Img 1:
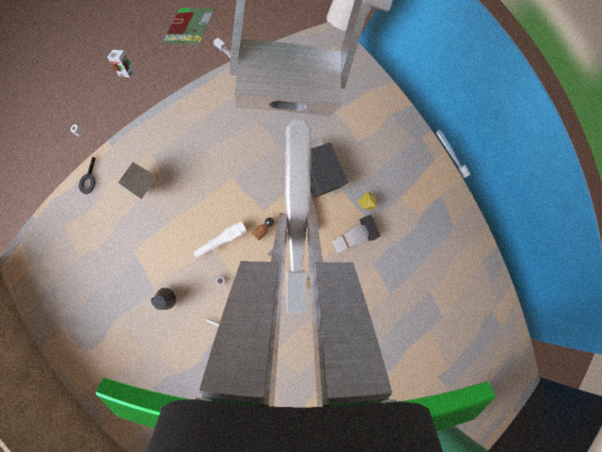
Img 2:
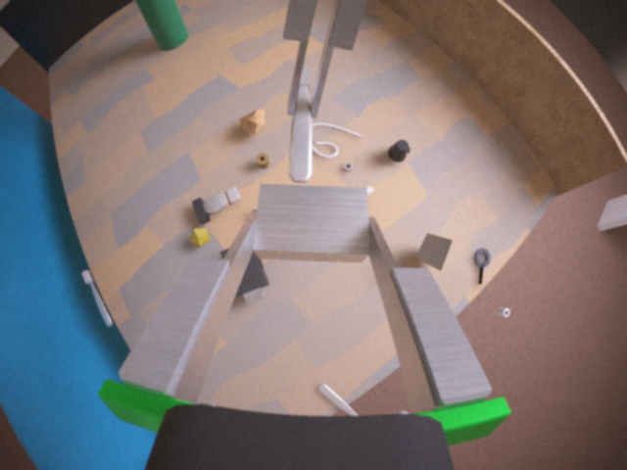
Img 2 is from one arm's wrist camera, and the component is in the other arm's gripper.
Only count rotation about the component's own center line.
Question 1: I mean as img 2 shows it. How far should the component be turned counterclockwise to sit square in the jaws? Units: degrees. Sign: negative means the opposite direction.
-10

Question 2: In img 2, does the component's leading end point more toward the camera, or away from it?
Toward
